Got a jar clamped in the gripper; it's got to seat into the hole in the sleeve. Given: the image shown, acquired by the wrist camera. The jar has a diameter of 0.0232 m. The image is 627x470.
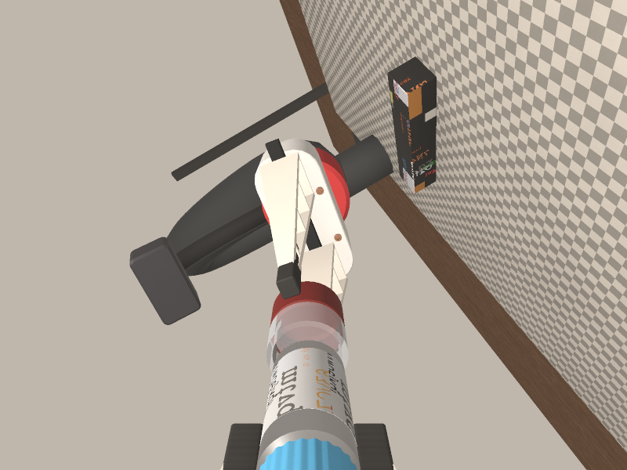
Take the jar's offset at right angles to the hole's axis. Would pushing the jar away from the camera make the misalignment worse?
No
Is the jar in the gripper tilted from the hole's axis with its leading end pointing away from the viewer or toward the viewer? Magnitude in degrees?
Away, 10.4°
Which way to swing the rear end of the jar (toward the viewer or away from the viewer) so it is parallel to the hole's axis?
Away
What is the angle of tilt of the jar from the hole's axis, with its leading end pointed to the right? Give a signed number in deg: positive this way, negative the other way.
0.1
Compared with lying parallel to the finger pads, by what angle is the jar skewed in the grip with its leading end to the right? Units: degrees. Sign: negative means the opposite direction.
0.1
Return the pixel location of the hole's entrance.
(307, 356)
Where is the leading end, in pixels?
(308, 371)
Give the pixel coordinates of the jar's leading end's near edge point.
(308, 343)
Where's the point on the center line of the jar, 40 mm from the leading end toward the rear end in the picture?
(308, 451)
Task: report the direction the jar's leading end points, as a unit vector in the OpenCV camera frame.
[0.00, -0.19, 0.98]
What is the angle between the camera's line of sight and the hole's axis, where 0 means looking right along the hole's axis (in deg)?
36.0°
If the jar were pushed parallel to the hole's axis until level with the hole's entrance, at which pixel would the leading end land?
(308, 340)
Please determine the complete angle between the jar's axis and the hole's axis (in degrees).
10.4°
